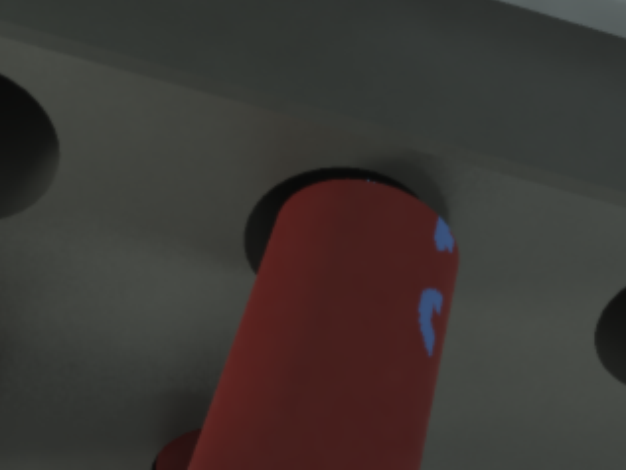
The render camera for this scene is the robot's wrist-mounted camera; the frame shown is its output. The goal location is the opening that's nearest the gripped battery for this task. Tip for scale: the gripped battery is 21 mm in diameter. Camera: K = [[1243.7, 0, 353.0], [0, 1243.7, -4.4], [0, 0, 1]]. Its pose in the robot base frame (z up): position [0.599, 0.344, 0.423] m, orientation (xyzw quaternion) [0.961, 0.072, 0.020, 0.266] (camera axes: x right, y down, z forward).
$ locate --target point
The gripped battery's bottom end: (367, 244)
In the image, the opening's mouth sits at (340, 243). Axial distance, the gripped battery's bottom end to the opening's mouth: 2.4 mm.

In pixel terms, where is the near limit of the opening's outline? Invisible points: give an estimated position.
(340, 166)

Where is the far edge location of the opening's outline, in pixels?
(341, 313)

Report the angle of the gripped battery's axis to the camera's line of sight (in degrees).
49°

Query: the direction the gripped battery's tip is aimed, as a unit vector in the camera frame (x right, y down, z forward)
[0.21, -0.59, 0.78]

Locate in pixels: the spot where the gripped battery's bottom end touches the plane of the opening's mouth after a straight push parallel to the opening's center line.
(366, 230)

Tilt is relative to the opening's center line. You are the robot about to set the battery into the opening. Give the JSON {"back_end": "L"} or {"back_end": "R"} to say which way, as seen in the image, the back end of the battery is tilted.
{"back_end": "L"}

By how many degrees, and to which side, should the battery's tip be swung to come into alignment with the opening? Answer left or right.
12 degrees, left

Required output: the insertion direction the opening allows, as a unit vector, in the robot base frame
[0.00, 0.00, -1.00]

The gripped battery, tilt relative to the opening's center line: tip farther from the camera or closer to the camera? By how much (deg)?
closer, 6°

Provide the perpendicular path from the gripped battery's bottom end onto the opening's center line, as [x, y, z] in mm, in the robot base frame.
[-2.7, -2.3, 0.0]

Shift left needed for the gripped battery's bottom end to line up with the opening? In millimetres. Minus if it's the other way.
3.0

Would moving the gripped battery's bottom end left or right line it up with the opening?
left

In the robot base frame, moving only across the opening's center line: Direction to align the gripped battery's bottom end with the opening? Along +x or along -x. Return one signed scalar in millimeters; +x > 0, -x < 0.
-2.7

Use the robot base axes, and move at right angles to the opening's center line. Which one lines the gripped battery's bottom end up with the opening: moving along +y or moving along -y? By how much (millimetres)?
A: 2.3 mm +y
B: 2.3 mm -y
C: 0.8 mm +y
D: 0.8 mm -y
B

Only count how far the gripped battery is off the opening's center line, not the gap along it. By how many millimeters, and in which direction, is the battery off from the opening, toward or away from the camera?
1.9 mm toward the camera

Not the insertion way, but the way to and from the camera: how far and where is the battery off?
1.9 mm too close to the camera
